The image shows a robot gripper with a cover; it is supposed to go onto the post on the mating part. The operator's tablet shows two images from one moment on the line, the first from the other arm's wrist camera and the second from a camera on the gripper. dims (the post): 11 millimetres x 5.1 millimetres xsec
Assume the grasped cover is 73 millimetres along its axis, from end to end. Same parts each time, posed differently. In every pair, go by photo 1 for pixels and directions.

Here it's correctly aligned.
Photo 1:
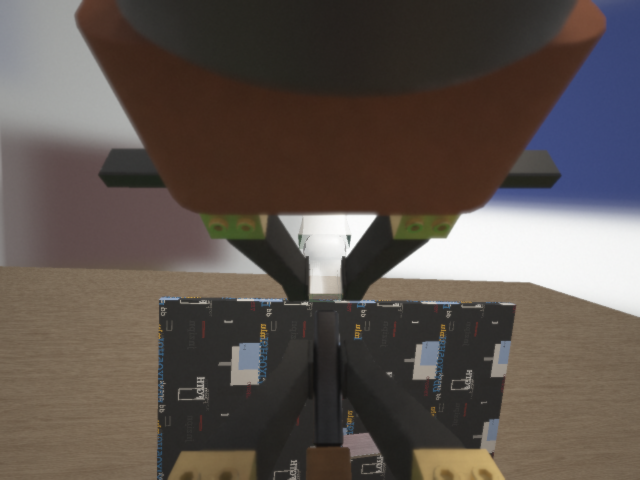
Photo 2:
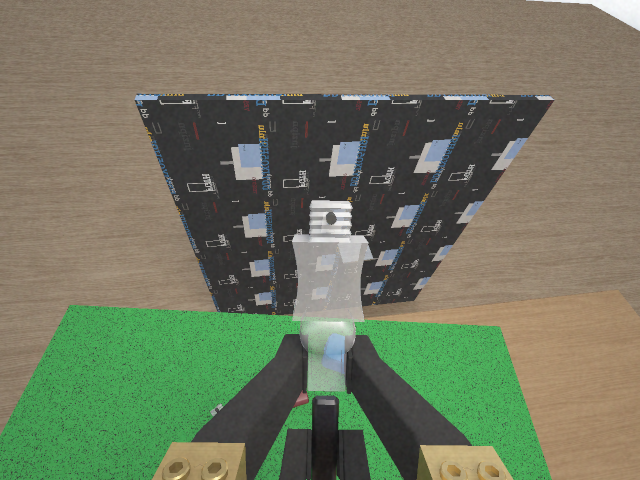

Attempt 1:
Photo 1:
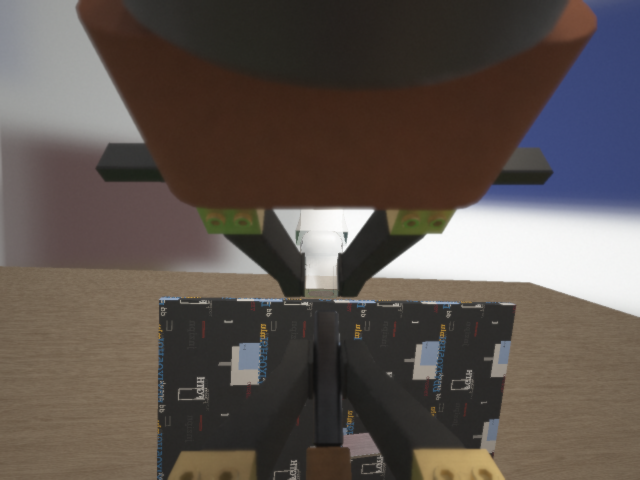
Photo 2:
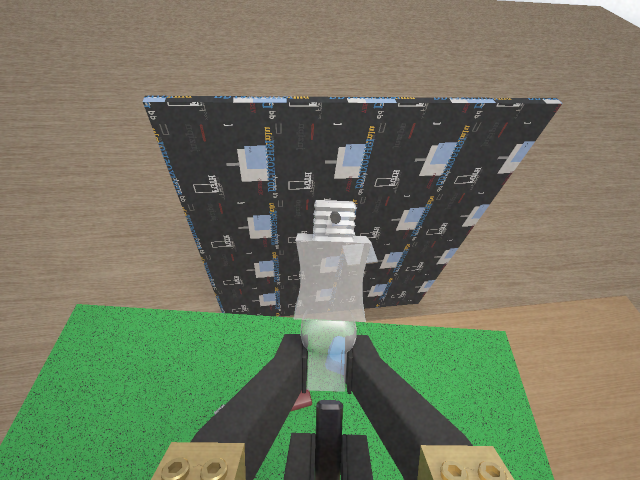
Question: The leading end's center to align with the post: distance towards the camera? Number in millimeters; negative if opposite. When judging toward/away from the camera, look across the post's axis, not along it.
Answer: -0.1

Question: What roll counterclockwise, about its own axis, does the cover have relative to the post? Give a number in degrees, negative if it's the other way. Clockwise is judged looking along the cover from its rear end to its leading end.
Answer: 1
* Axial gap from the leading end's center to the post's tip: 8.3 mm

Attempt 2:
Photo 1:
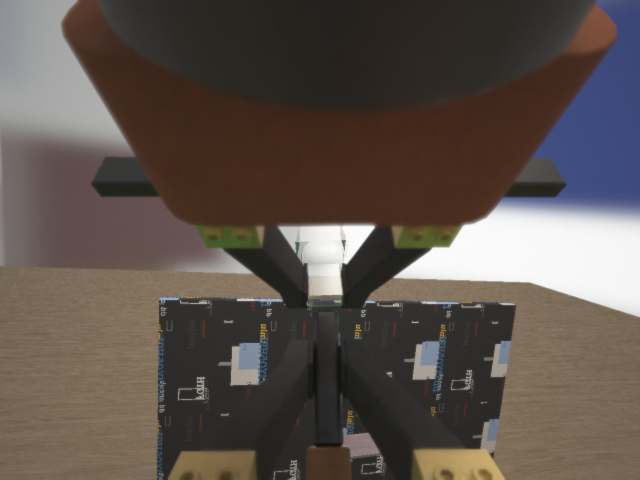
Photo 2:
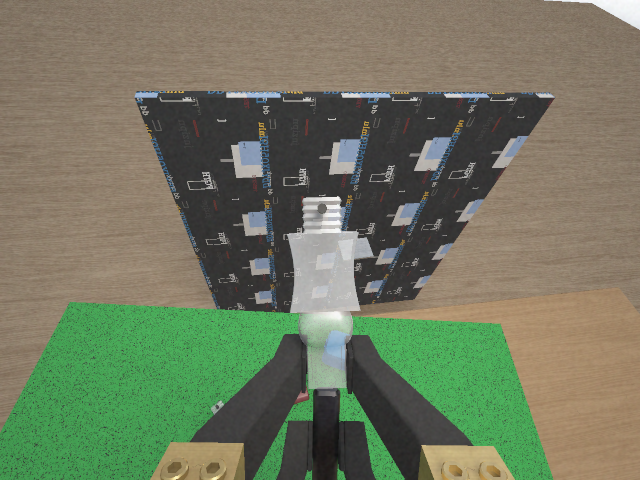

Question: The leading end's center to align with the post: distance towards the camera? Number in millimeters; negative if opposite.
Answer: -1.7

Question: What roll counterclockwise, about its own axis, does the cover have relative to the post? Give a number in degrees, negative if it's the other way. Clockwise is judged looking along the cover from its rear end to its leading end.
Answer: 0
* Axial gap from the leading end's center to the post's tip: 3.9 mm

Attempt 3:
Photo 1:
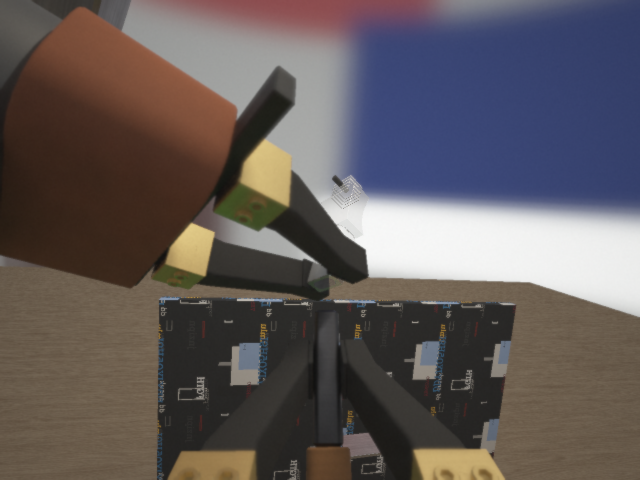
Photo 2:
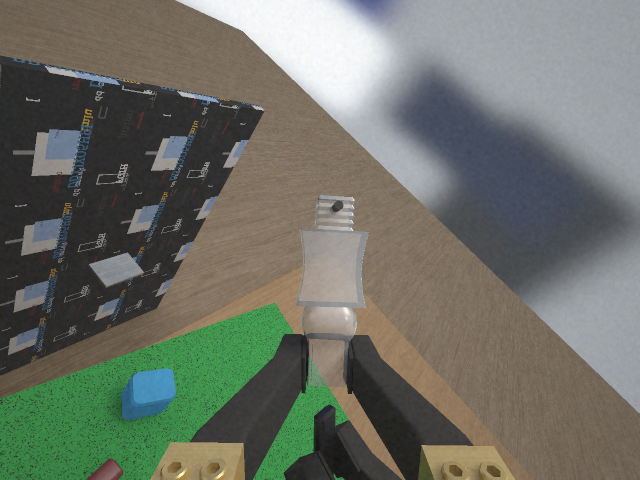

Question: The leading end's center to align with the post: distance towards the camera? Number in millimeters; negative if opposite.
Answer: -0.2

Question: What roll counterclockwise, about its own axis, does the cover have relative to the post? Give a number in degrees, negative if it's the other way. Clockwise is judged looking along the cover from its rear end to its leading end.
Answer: -45
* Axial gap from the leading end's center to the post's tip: 13.3 mm

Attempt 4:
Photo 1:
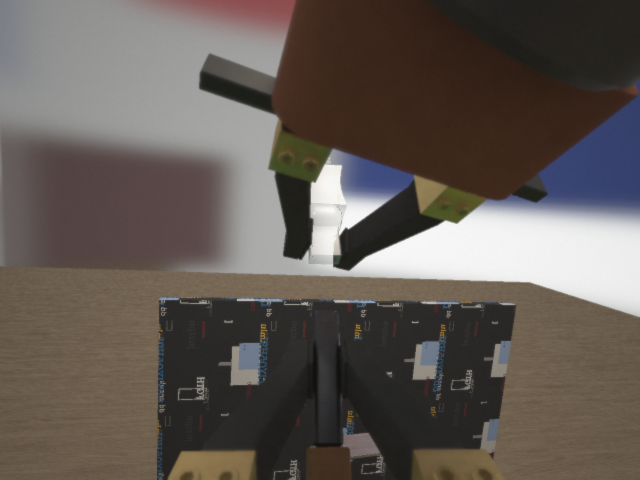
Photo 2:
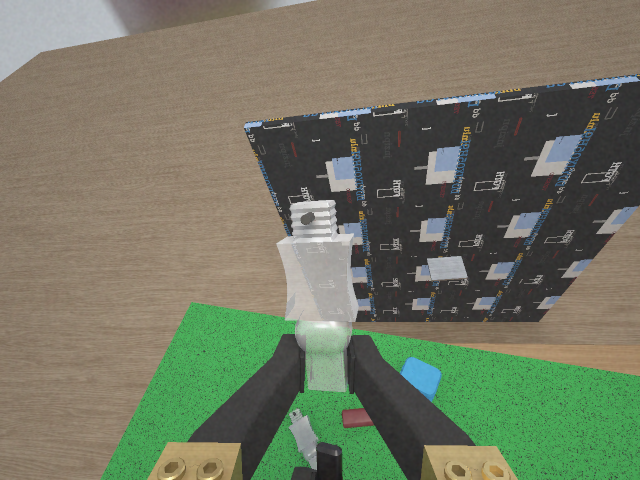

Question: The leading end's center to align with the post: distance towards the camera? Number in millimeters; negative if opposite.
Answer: 2.2

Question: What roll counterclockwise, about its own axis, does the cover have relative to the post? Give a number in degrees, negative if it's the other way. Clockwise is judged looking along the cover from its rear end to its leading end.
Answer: 7
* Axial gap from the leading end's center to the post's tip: 27.3 mm
